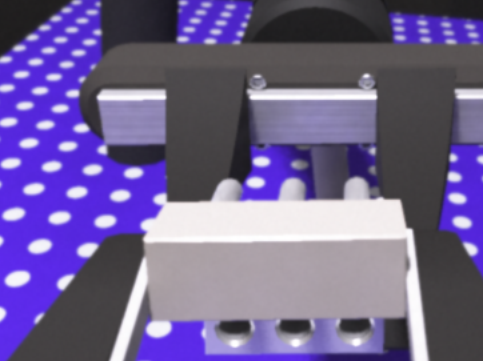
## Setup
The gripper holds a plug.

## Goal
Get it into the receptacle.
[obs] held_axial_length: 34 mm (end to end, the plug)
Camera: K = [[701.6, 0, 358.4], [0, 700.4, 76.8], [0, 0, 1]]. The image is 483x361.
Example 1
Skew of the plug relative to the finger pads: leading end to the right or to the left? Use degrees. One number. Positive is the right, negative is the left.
0
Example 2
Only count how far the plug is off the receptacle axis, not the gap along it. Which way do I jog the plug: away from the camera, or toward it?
away
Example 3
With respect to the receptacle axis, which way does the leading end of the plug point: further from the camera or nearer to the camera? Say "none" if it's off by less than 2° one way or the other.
none
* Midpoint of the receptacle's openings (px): [294, 327]
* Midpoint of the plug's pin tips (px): [293, 189]
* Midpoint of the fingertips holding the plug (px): [283, 240]
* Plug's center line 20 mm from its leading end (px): [285, 236]
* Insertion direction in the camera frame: [-0.02, -0.22, 0.98]
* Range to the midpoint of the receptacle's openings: 14.9 cm
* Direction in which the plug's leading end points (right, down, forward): [-0.02, -0.22, 0.98]
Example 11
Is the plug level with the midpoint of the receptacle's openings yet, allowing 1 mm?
Yes
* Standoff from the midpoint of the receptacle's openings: 0.2 mm
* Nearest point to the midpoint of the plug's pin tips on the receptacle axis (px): [294, 328]
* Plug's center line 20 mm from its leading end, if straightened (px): [284, 236]
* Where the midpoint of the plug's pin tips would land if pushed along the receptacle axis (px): [293, 189]
